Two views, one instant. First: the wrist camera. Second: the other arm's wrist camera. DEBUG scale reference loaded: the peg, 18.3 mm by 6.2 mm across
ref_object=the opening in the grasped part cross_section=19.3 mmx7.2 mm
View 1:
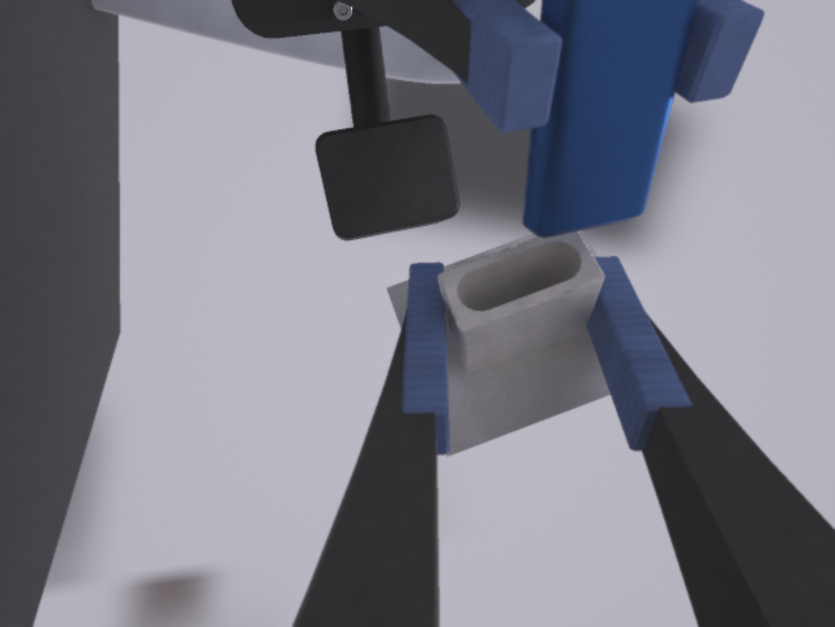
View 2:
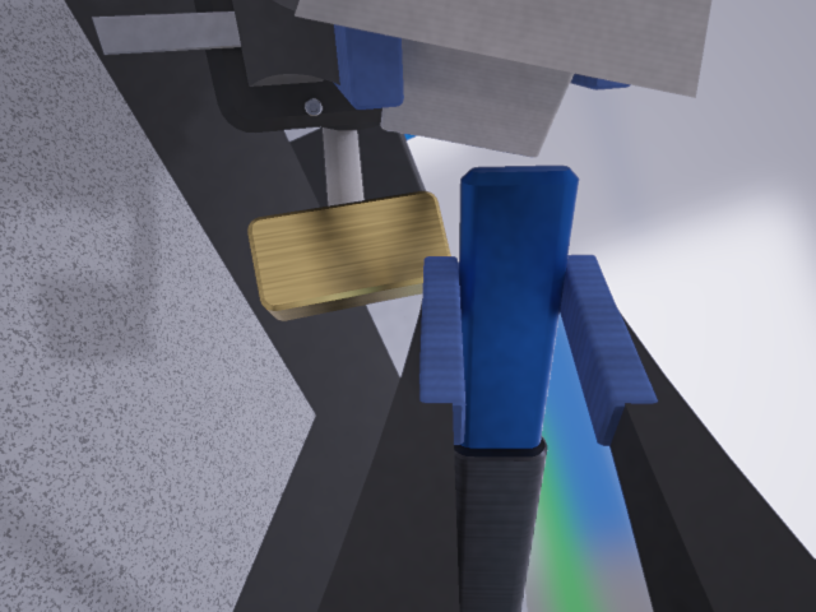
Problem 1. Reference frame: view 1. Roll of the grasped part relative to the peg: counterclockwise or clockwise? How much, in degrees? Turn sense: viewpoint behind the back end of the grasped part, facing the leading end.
clockwise, 0.6°

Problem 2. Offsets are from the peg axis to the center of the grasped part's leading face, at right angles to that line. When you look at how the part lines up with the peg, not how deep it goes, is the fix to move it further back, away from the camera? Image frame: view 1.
Yes

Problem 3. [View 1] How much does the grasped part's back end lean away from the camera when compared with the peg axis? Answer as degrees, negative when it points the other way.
24.5

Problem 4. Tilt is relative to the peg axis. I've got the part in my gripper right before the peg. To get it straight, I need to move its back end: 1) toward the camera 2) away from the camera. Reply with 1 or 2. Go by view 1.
1

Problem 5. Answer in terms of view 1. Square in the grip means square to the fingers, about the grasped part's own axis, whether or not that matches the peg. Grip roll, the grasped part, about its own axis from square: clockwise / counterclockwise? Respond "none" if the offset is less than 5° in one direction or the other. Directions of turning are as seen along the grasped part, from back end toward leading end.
clockwise

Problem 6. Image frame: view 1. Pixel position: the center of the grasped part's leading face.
(519,275)

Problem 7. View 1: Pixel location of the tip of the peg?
(582,224)

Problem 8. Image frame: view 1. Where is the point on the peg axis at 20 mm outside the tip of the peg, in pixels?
(564,328)

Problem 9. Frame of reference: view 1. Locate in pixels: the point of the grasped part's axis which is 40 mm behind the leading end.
(514,367)

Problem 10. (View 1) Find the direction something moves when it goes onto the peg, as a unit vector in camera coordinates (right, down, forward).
[-0.05, -0.76, -0.65]

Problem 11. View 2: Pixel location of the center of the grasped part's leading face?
(460,123)

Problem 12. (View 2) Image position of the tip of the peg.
(519,168)

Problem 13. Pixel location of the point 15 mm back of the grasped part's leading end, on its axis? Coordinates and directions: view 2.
(489,15)

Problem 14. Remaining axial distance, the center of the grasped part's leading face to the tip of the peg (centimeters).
0.7 cm

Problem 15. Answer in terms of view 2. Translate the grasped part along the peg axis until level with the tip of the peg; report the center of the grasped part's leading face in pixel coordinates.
(460,170)

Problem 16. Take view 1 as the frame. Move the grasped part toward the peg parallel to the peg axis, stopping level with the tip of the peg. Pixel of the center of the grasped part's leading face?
(522,235)
